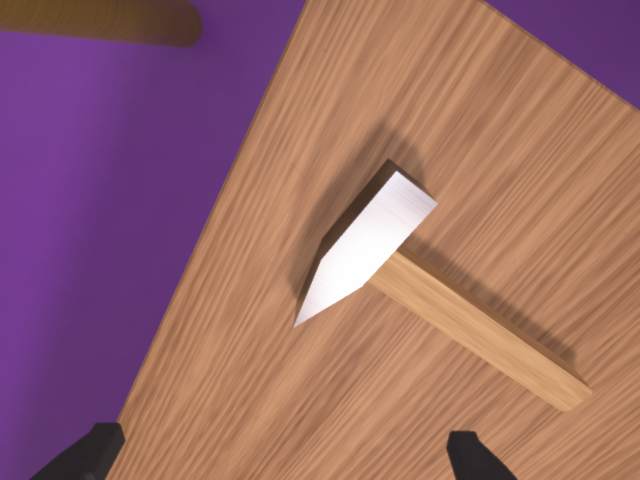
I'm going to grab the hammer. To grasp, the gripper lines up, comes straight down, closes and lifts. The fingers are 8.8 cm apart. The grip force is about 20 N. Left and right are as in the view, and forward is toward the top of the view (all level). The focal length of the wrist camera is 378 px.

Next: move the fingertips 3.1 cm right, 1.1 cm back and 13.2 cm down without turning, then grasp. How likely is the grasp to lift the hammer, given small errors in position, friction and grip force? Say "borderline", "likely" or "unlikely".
borderline
